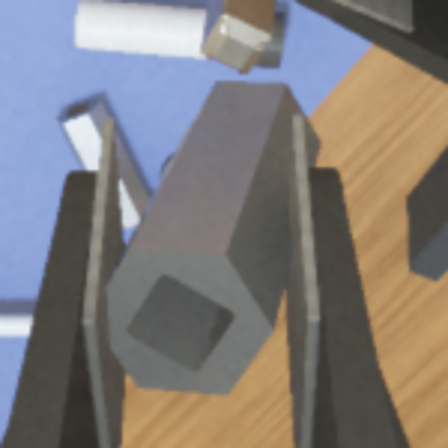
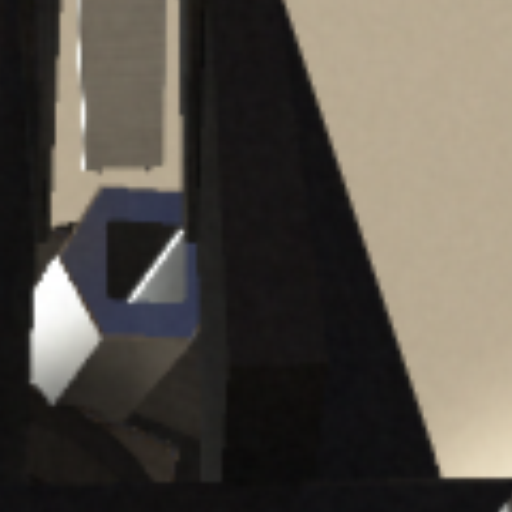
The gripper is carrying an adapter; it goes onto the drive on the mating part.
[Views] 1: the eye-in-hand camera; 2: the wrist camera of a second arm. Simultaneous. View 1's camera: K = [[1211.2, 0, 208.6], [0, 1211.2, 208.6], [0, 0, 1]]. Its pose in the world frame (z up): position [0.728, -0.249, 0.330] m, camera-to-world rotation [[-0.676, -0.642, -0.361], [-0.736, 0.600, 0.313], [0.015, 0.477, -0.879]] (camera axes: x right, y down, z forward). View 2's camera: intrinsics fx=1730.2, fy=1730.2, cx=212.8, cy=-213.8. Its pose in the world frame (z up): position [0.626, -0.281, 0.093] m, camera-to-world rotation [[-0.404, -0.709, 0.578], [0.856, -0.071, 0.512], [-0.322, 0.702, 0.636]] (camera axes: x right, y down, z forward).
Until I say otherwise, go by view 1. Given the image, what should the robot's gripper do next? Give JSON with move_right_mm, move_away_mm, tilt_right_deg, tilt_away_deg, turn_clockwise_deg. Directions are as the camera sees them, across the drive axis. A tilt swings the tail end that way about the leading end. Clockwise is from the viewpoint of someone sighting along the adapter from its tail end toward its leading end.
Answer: {"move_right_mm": -3.2, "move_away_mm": -3.0, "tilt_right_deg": 6, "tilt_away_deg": 18, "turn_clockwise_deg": 0}
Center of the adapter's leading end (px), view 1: (252, 137)
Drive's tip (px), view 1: (234, 52)
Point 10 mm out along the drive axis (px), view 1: (226, 110)
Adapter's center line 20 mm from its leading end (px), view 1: (220, 220)
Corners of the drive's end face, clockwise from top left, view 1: (223, 26), (265, 46), (244, 78), (203, 59)
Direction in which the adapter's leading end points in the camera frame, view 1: [0.18, -0.43, 0.88]
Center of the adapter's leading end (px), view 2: (145, 261)
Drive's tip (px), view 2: (122, 146)
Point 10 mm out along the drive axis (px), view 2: (123, 217)
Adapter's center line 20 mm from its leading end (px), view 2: (90, 338)
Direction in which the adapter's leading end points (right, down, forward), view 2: [0.28, -0.56, -0.78]
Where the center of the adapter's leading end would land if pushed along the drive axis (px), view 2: (145, 187)
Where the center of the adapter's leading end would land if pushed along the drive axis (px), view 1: (259, 77)
